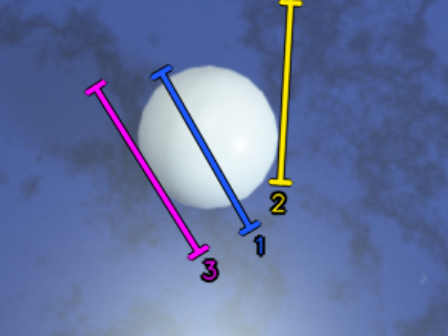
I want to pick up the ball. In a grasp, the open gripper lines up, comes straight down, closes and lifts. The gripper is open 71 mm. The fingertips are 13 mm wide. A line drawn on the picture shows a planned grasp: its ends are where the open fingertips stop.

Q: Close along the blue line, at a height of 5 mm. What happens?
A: It's held firmly, and lifts cleanly.
